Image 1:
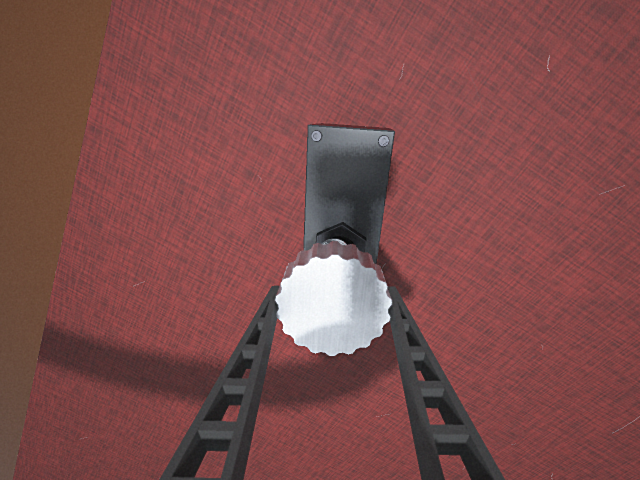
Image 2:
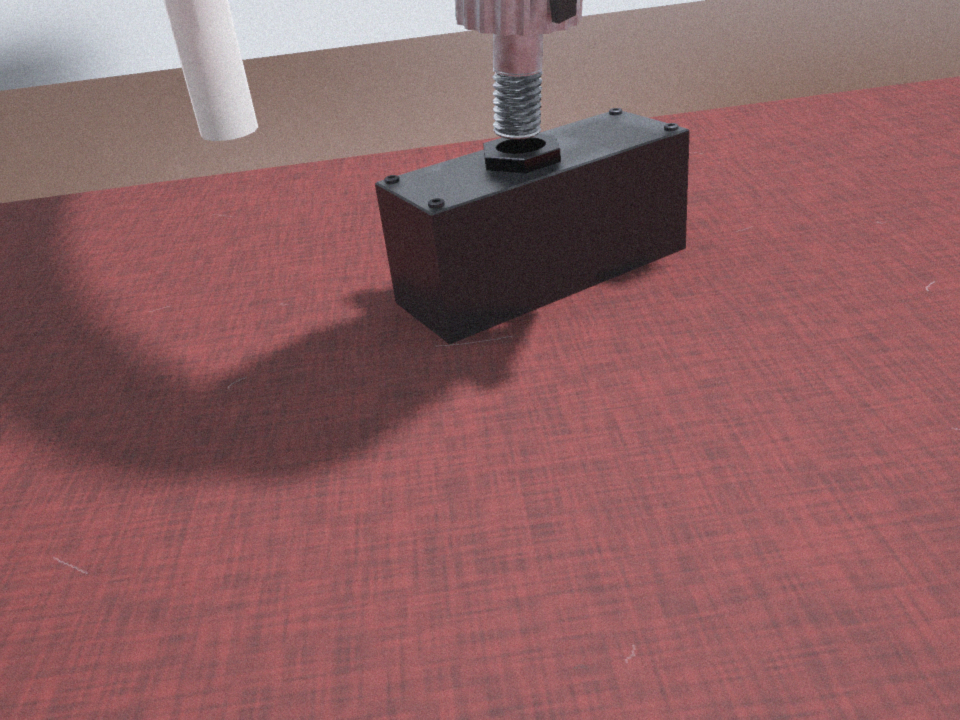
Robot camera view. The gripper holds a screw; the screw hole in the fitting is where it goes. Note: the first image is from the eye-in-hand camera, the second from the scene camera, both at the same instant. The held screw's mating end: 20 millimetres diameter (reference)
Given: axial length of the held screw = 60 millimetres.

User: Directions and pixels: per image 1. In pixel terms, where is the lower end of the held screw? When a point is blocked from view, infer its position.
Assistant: [333, 253]

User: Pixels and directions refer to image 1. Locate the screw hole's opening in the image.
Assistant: [339, 252]

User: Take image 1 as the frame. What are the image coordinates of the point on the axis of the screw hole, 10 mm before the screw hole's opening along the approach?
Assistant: [338, 258]

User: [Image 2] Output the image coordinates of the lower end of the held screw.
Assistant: [517, 131]

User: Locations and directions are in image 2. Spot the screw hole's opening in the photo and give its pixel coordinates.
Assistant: [520, 145]

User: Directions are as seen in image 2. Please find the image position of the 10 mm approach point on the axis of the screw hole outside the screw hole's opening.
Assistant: [518, 121]

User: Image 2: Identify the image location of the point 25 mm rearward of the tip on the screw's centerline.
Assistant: [517, 69]

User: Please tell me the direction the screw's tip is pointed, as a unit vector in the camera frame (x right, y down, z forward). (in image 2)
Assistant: [0.02, 0.81, 0.59]

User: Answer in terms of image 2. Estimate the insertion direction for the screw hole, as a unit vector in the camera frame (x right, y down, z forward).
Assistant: [0.10, 0.84, 0.53]

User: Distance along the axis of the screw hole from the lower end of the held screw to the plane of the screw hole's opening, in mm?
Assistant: 4.9 mm

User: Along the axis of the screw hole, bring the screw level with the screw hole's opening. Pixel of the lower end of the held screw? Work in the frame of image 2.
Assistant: [517, 142]

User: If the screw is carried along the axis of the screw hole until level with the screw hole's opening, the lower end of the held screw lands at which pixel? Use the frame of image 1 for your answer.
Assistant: [334, 250]

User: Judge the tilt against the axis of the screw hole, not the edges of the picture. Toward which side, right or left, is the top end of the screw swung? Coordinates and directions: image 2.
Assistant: right

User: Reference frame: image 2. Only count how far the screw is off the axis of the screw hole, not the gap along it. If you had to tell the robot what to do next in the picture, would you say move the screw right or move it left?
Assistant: I'd say move it right.

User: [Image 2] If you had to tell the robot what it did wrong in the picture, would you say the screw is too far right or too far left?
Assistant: I'd say it's too far left.

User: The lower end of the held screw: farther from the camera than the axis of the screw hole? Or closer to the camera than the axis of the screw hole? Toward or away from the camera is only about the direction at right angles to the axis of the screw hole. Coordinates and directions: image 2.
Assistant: farther

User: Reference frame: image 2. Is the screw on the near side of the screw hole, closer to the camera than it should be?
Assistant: No

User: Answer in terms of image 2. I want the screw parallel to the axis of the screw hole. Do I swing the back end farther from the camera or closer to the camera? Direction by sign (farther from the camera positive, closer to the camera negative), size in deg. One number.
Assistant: 4

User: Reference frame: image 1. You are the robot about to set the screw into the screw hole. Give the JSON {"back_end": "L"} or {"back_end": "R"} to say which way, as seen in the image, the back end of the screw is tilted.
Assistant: {"back_end": "R"}

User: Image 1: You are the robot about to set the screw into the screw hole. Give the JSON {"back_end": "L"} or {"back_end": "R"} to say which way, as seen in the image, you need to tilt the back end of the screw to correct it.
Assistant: {"back_end": "L"}
